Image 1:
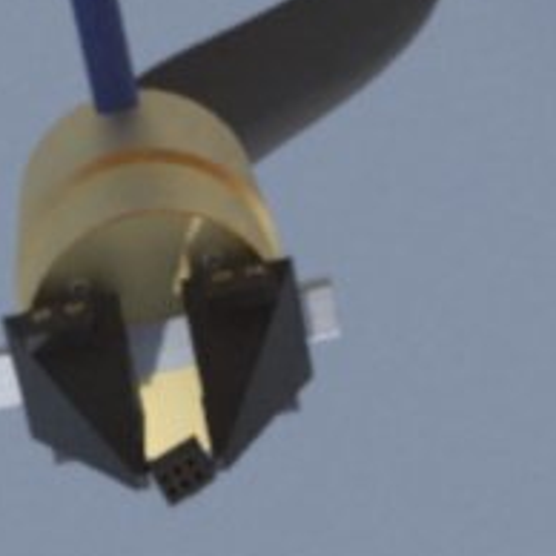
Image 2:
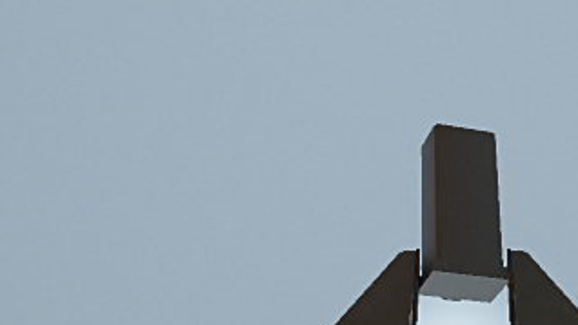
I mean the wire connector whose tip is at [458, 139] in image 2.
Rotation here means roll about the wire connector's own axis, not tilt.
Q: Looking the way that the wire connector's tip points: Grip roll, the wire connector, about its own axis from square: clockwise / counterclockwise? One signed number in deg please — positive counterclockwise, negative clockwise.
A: -19
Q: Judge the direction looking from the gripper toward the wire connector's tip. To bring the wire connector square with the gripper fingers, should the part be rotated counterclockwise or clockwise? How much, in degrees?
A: counterclockwise, 19°
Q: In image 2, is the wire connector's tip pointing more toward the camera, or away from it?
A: away
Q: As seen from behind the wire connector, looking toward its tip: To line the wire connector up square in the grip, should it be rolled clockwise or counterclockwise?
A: counterclockwise
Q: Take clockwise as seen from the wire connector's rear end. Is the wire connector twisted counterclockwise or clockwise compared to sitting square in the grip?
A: clockwise
